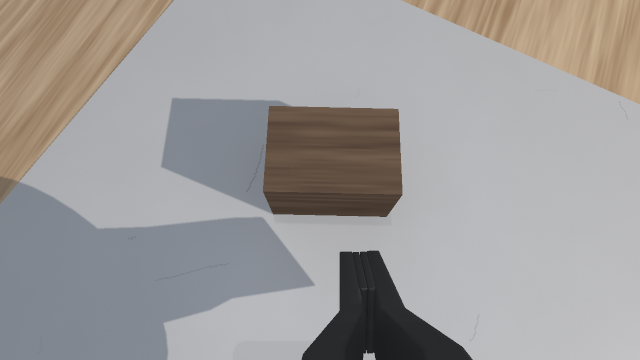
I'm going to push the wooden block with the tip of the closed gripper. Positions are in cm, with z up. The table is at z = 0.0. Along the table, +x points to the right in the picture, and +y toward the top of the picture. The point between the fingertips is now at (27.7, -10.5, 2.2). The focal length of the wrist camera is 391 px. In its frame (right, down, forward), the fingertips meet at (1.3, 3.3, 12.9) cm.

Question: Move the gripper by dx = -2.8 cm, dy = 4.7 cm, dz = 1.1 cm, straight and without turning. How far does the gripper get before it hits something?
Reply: About 2.6 cm
